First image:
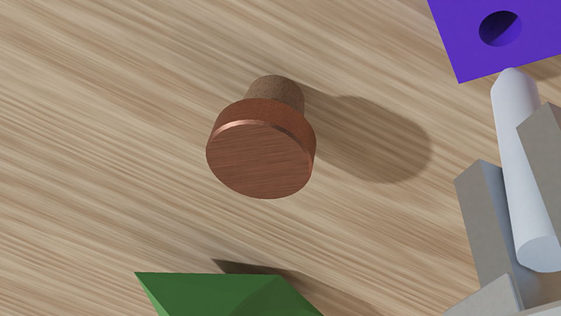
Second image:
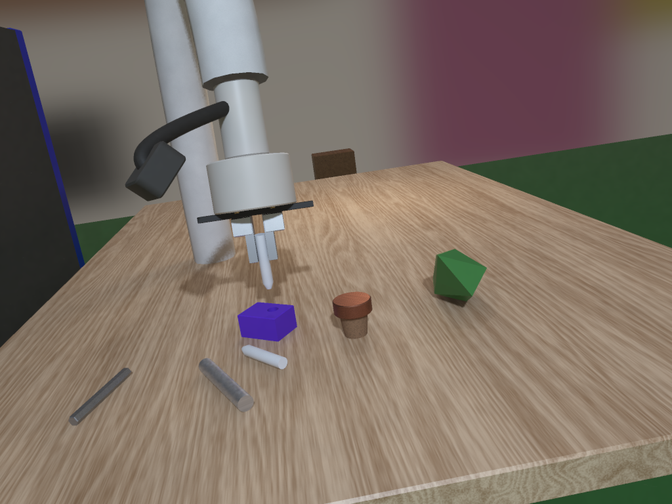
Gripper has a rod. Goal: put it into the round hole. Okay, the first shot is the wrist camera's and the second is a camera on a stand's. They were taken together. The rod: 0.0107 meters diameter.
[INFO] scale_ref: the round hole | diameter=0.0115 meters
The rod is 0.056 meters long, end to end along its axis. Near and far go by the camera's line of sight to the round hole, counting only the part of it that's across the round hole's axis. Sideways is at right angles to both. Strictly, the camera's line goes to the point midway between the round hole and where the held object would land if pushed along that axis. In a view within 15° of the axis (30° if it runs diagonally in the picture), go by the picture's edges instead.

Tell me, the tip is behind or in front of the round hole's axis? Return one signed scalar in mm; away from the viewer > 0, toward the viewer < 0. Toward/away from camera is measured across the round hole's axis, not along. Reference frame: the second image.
0.2
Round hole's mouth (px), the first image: (500, 29)
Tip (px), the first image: (510, 76)
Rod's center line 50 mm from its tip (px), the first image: (542, 228)
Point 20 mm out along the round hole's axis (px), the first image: (508, 69)
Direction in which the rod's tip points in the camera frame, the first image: [0.16, -0.68, 0.72]
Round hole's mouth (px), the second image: (272, 309)
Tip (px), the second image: (269, 288)
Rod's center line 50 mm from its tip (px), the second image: (260, 240)
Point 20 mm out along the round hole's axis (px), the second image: (269, 291)
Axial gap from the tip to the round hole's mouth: 22.7 mm
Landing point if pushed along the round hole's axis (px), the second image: (272, 309)
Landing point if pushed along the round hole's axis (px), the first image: (500, 29)
